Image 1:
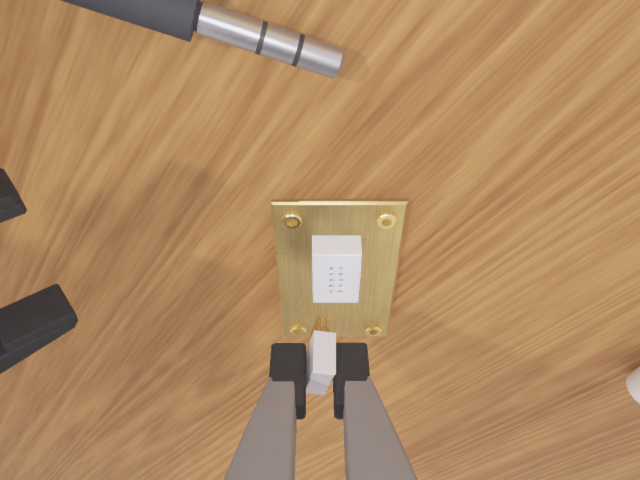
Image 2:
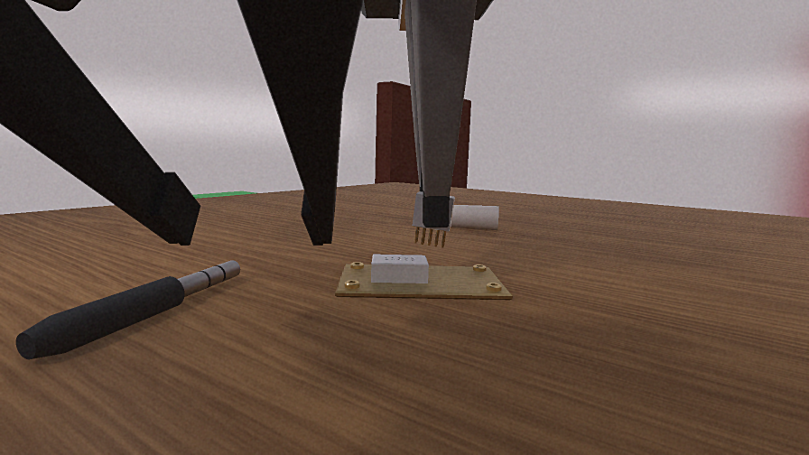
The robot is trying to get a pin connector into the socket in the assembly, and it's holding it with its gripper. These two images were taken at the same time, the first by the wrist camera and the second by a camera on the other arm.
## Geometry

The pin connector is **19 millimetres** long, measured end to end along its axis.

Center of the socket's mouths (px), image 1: (336, 280)
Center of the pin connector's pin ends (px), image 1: (320, 322)
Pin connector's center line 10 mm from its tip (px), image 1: (319, 354)
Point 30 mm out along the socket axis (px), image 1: (339, 374)
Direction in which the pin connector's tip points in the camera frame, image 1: [0.02, -0.77, 0.64]
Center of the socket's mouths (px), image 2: (399, 258)
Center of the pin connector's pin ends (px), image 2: (429, 244)
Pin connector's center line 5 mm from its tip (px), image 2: (430, 231)
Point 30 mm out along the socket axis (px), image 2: (402, 180)
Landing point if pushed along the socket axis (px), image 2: (428, 262)
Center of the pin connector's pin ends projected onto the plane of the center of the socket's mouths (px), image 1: (320, 303)
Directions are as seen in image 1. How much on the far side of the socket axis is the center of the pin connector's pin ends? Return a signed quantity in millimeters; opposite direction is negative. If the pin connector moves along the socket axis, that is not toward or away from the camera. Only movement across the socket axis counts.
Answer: 11
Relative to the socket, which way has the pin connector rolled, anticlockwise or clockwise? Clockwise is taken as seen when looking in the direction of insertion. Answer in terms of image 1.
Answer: Clockwise
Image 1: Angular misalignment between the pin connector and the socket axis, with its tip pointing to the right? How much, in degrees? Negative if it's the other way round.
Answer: 1
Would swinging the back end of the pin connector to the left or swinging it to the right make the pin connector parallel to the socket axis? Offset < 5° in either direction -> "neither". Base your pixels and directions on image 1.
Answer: neither
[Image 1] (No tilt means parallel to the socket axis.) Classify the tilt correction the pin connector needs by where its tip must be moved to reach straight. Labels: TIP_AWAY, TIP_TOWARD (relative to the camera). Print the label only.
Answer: TIP_AWAY
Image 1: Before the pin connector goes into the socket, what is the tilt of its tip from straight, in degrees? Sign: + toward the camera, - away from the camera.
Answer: +5°
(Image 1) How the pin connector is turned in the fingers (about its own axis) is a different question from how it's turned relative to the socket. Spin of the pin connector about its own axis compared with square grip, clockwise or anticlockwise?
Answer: Clockwise
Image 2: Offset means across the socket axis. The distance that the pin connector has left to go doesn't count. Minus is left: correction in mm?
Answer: -11 mm
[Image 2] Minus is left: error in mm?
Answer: 11 mm
